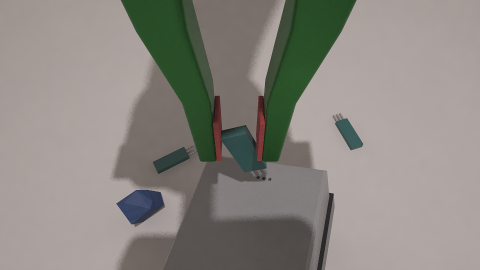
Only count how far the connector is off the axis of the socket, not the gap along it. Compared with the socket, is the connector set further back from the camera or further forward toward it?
Further forward
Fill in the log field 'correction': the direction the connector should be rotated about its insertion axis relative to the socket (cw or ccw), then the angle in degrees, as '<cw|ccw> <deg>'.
cw 18.2
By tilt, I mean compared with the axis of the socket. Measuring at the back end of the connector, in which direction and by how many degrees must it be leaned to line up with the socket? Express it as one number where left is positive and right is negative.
-5.2°
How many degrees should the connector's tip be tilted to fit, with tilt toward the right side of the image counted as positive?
-5.2°
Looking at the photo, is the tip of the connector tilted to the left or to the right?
To the right.
